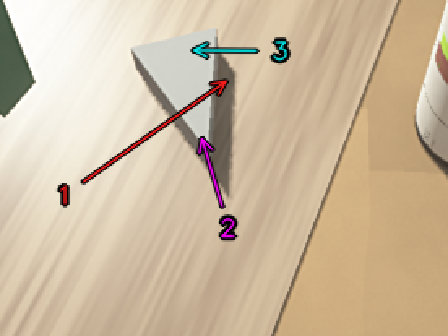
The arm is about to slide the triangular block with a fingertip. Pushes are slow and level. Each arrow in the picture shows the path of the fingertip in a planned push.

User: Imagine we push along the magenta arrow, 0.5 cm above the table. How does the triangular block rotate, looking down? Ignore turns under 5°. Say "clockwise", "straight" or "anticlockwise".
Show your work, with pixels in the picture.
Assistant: The push goes from (222, 206) to (202, 138).
In the picture, it goes mostly up.
The center of mass is at (186, 83). Projected to the push's height, it's at (186, 88).
The push's line passes through the center of mass.
Pushing up, through the center of mass, slides it with almost no turn.
Answer: straight
